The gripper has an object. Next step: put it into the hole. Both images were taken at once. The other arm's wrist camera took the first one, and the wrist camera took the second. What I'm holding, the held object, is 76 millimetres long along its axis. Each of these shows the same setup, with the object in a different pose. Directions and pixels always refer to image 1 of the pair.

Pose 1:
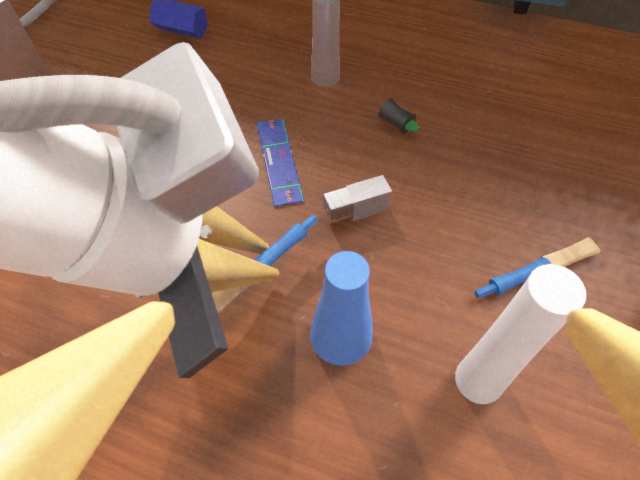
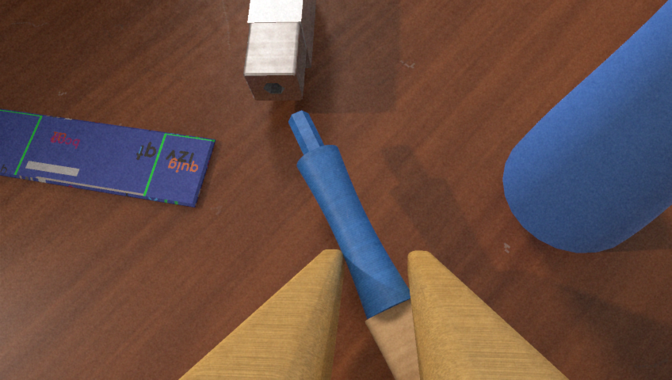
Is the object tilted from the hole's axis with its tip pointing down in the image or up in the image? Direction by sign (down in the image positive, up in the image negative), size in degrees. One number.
-21
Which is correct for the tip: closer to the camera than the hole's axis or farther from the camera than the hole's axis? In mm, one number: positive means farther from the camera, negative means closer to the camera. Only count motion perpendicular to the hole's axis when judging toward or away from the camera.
-8
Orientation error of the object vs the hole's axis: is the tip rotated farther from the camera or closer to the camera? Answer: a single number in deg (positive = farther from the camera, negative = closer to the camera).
17
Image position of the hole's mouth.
(326, 207)
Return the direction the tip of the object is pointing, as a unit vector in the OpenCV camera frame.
[0.68, -0.60, 0.43]

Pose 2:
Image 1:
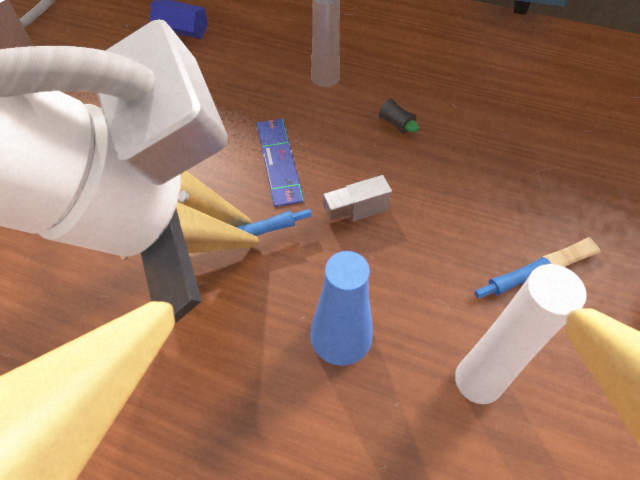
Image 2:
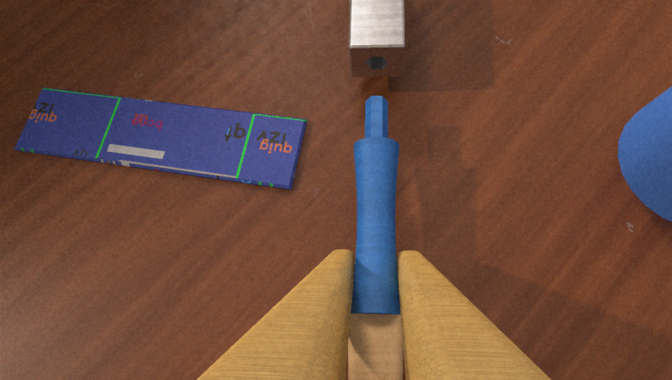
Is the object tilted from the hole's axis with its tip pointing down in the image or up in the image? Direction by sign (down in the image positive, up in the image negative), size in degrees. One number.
0
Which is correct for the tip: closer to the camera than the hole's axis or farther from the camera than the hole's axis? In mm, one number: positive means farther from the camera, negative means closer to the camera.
0
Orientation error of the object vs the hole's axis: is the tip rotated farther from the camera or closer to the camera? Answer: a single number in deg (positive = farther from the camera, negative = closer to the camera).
0
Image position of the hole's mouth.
(326, 207)
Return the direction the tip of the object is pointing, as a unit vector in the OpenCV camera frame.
[0.94, -0.30, 0.19]

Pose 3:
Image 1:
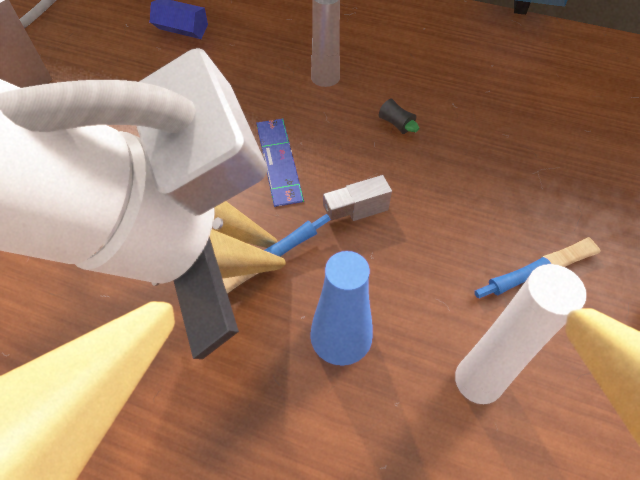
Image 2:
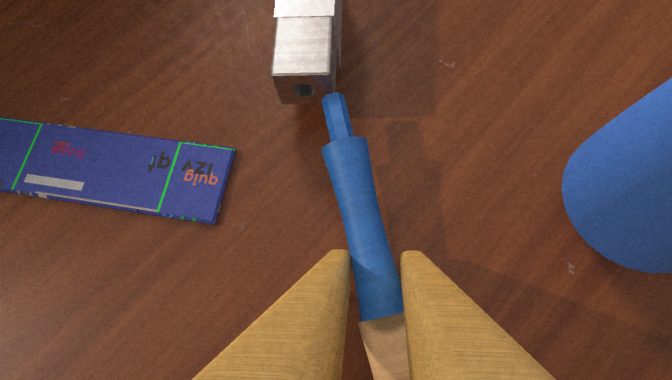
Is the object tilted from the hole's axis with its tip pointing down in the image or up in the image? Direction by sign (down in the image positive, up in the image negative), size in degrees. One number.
-16
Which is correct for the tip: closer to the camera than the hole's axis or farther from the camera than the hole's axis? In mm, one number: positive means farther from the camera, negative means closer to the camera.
-3
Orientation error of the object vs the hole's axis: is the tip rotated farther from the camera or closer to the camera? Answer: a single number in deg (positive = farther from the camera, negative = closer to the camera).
2
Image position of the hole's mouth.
(326, 207)
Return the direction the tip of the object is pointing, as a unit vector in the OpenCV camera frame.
[0.81, -0.54, 0.21]
